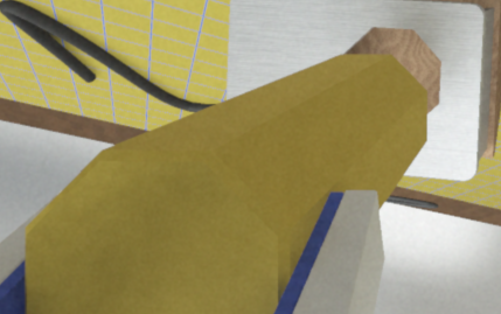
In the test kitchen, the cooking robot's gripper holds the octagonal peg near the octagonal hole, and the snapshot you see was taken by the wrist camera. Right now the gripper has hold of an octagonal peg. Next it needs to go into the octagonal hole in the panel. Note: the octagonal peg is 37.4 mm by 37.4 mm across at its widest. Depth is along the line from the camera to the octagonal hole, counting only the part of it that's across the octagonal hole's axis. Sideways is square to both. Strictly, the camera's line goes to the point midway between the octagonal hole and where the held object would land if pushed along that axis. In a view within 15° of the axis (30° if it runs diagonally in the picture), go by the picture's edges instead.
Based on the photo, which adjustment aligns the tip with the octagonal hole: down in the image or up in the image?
up
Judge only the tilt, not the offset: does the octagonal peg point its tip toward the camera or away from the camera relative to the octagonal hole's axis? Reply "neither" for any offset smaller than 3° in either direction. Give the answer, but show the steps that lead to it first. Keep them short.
Tip at [367, 114]
50 mm back along its center line: [304, 164]
If it were straight, that would be at [283, 166]
The difference has a component of 19.2 px toward the camera
At about 4.15 px/mm, that's 19.2 / 4.15 = 4.6 mm
Its rear end leans asin(4.6 / 50) = 5° that way, so its tip points away from the camera
So: away
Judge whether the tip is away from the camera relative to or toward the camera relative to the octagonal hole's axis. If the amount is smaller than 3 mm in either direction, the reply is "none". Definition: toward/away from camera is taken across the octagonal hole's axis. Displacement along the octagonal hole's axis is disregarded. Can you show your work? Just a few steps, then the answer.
Tip at [367, 114], octagonal hole at [390, 79]
Gap along the axis ≈ 39.3 mm
Pushed straight in, it lands at [407, 89]
Its miss has a component of 10.0 px toward the camera
Scale that way ≈ 2.61 px/mm
Offset = 10.0 / 2.61 = 3.8 mm
So: toward
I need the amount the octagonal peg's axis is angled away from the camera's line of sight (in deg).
20°
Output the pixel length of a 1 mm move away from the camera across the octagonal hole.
2.6
